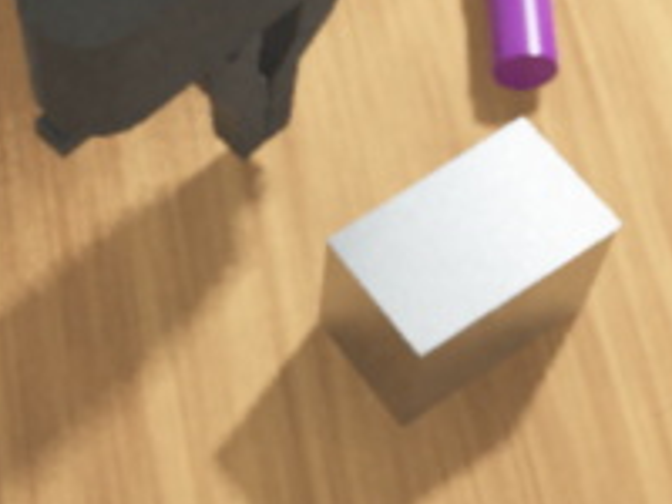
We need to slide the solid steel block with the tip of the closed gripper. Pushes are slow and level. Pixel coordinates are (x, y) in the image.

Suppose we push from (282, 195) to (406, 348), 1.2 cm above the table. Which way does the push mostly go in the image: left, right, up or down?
down

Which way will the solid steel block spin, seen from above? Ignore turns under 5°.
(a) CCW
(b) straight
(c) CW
a
